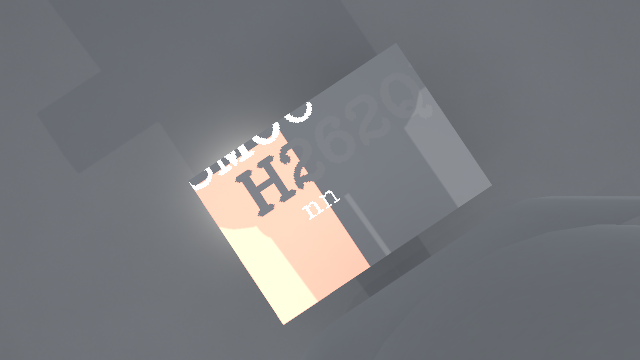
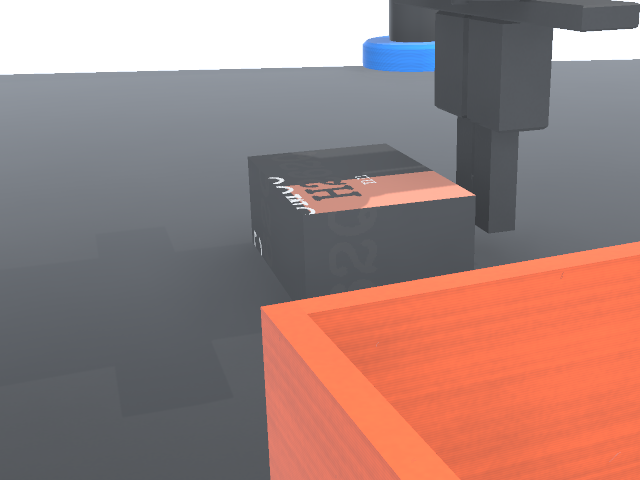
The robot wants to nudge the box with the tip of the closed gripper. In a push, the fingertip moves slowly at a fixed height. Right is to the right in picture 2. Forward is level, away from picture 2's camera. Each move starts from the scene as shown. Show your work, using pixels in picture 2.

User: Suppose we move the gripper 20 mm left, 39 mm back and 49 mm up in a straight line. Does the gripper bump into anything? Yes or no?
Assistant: Path of the gripper's tip: (484, 220) to (441, 88)
Height above the table: 10 mm to 59 mm
Nothing is in the way.
Answer: No

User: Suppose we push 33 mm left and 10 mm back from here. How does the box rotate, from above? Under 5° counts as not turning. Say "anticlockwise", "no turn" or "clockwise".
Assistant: Center of mass: (351, 221)
Path: (484, 220) to (383, 233)
Looking along the push, its line passes 1 mm right of the center of mass.
That leaves almost no lever to turn it.
Answer: no turn

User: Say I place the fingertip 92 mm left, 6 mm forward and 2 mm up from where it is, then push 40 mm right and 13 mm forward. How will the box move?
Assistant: Center of mass: (351, 221)
Path: (201, 216) to (323, 201)
Looking along the push, its line passes 34 mm left of the center of mass.
Pushing on the left turns it clockwise.
Answer: It slides, and turns clockwise by about 30° (seen from above).
